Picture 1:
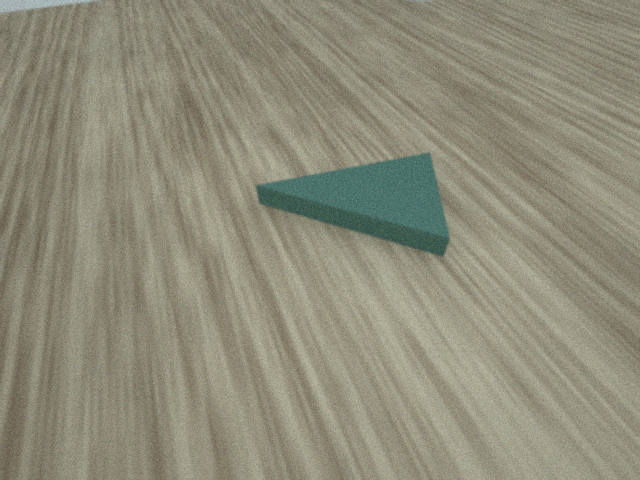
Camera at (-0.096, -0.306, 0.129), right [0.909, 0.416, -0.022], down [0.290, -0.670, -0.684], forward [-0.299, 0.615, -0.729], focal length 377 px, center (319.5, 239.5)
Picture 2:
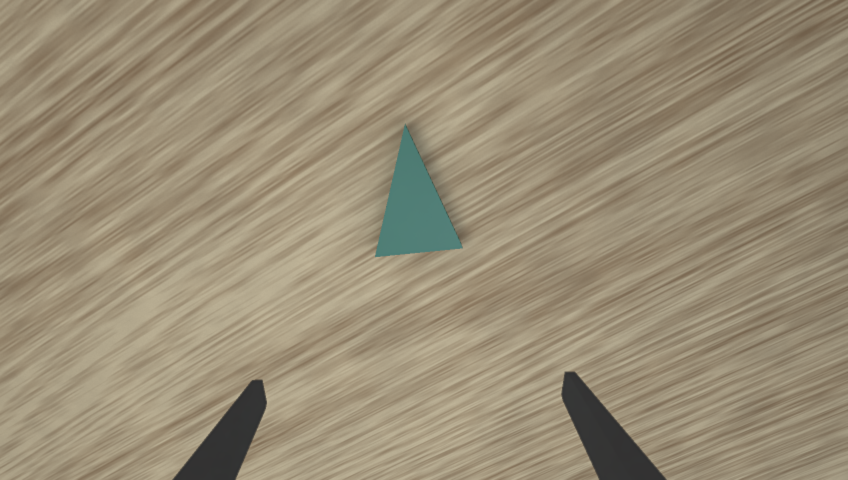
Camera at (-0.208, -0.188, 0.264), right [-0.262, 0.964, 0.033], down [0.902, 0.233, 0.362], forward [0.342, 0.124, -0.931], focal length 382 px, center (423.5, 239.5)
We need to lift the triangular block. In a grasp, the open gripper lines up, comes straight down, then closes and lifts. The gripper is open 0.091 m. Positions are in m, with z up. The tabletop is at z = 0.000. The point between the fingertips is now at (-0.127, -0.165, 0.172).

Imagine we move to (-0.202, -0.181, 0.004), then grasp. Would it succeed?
No
